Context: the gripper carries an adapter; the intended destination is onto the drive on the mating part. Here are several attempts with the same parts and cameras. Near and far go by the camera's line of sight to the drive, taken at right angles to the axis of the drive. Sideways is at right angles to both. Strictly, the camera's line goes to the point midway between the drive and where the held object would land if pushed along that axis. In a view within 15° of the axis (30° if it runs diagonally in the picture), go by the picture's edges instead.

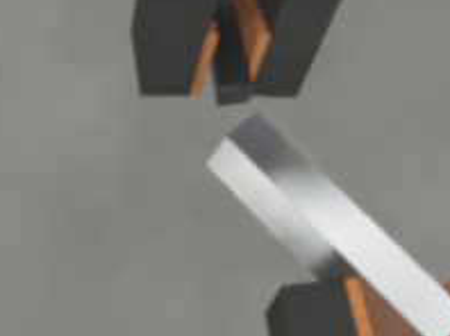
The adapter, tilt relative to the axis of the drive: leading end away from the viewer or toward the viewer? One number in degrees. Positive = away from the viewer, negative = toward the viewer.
-12

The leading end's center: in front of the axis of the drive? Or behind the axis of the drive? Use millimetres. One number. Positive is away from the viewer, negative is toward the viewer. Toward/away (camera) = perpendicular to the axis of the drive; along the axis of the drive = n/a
+3

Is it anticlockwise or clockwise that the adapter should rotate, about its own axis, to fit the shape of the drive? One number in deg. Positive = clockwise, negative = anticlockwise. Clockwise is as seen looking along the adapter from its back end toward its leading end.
-31

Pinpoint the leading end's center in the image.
(235, 138)

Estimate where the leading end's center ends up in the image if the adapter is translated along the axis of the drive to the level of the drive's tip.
(229, 106)

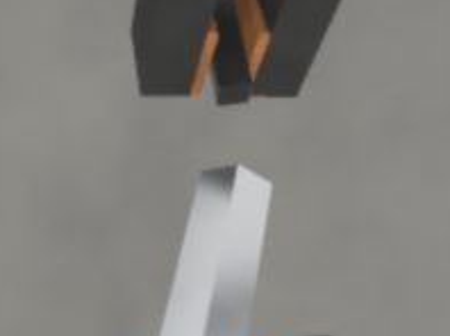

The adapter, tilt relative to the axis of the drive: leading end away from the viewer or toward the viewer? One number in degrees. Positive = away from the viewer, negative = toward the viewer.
+19

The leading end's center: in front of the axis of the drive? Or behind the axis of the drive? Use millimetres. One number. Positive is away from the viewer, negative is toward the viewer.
+10

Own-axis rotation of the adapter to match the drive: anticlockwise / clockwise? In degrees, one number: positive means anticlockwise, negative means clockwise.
+2

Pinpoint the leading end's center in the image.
(234, 188)

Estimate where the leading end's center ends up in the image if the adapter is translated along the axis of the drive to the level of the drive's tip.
(222, 127)

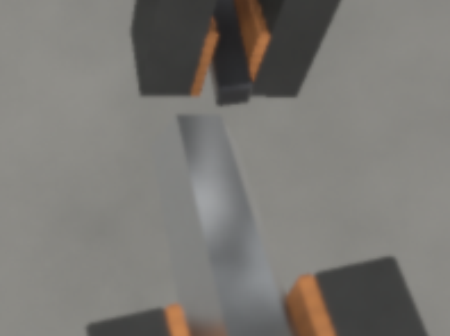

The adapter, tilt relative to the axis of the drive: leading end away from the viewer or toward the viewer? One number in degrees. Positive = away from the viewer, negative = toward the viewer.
+24

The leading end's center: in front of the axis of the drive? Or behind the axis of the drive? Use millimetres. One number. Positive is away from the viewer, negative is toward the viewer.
-5

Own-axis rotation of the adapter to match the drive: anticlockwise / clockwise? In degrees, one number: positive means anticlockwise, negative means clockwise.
-21

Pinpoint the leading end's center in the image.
(193, 144)

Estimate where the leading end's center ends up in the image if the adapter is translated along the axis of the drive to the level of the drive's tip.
(185, 94)

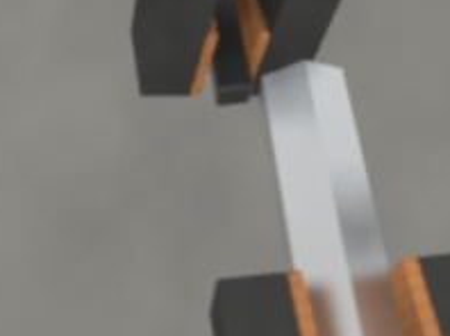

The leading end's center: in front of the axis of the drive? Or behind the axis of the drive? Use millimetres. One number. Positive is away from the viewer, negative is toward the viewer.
-4

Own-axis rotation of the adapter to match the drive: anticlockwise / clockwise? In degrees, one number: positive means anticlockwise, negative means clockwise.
-2

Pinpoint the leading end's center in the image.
(298, 83)

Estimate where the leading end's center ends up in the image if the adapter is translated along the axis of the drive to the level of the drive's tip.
(295, 71)

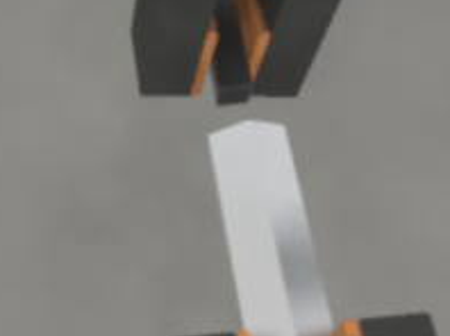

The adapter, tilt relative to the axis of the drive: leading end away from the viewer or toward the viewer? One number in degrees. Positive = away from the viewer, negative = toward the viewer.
0

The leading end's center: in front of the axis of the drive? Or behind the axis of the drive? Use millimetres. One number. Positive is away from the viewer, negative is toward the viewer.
0

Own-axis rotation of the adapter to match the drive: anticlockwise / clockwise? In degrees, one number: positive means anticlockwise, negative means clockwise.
0

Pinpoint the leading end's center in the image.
(243, 139)

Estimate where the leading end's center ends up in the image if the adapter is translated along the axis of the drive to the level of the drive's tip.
(234, 97)

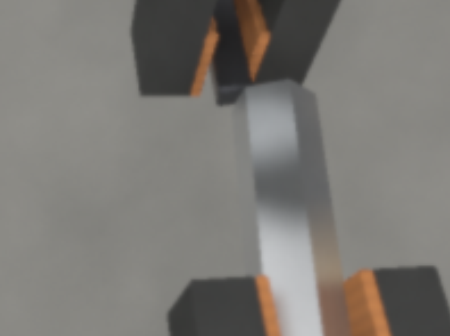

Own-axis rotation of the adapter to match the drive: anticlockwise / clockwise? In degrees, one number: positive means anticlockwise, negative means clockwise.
+14

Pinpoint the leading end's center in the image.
(272, 100)

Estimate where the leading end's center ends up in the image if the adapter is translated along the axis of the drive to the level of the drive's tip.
(271, 93)
